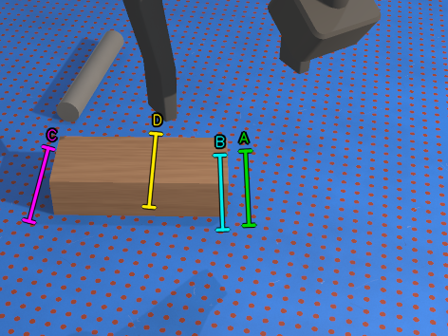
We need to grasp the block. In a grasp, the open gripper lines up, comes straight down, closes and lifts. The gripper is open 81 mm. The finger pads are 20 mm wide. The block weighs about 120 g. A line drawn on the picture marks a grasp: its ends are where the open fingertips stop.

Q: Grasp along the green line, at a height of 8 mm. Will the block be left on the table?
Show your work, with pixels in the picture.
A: Open fingertips: [249, 225] and [245, 151]
Way in: clear.
Between the pads: nothing. They close 5 mm to the side of it.
Answer: Yes.
